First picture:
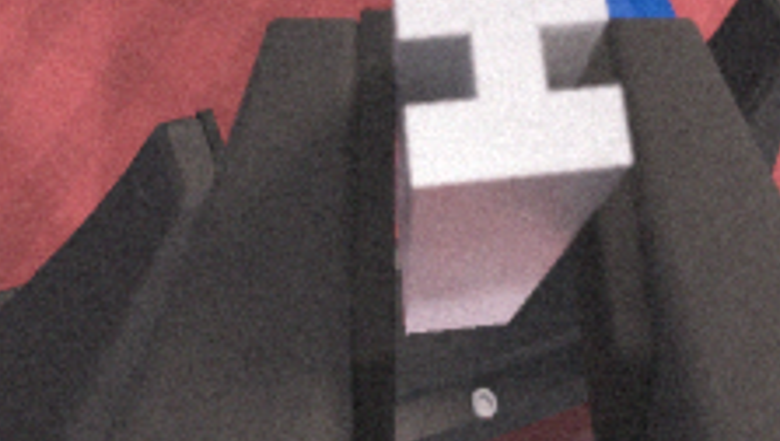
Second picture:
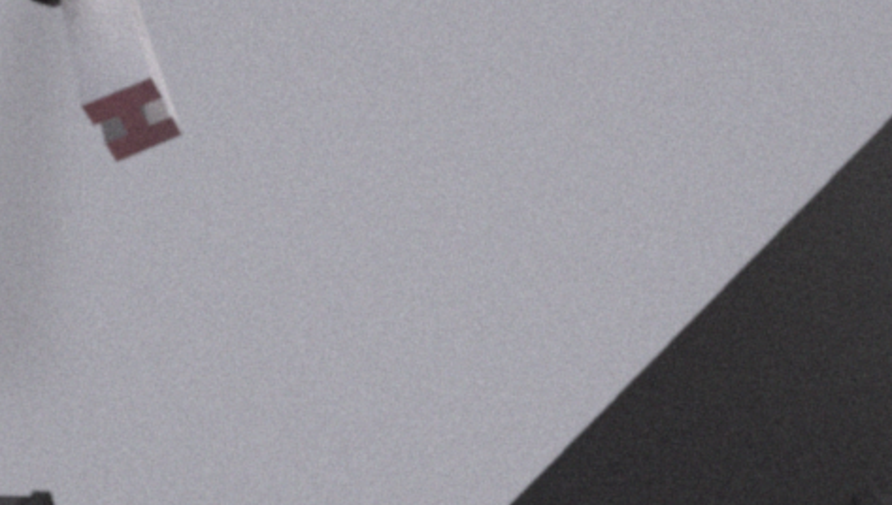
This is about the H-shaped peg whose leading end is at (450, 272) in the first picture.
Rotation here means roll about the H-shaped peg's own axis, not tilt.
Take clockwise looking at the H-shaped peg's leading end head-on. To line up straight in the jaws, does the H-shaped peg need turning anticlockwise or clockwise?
Anticlockwise

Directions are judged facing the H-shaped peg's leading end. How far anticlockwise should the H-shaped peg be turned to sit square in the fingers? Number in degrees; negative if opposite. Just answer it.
5

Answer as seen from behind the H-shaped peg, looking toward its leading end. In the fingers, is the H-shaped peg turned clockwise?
No
